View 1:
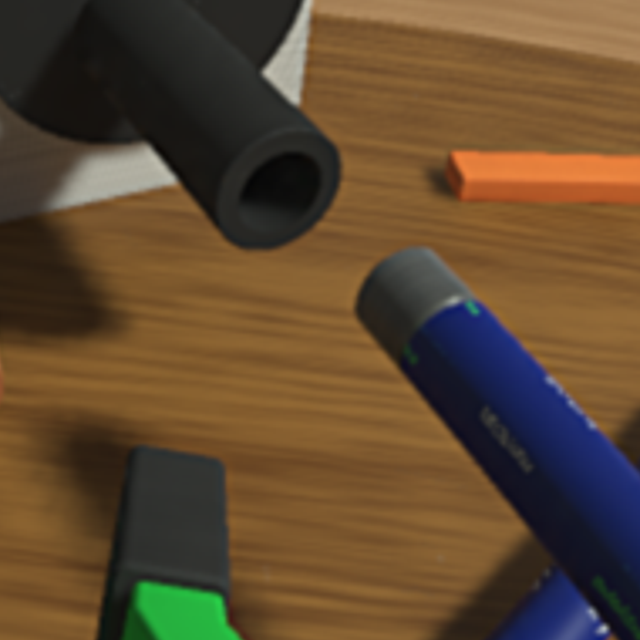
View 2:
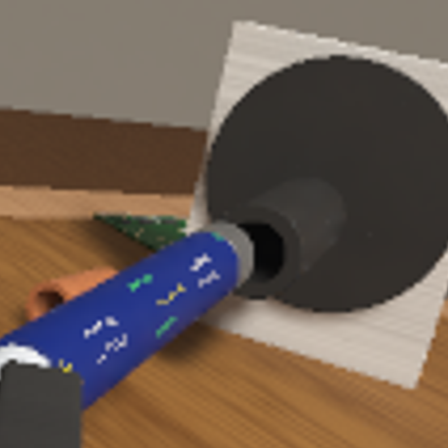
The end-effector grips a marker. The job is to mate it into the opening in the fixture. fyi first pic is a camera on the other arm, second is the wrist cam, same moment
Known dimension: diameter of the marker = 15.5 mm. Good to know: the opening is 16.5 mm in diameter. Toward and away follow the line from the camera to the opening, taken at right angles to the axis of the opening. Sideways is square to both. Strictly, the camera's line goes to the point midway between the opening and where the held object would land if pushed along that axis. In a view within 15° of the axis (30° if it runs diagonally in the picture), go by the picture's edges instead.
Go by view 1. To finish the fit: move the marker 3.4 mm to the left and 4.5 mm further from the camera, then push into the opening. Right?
Yes. It's already straight, so go ahead.
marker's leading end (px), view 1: (395, 286)
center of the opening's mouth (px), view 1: (280, 192)
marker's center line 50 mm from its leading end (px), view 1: (600, 522)
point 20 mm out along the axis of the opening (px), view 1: (340, 257)
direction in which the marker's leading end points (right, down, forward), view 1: [-0.42, -0.65, 0.63]
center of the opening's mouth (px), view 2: (254, 252)
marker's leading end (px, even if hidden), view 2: (222, 255)
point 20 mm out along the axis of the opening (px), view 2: (234, 266)
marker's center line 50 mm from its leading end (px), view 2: (148, 304)
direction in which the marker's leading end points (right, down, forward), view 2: [0.40, -0.25, 0.88]
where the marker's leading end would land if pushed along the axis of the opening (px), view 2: (258, 231)
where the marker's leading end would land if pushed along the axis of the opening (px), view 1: (282, 165)
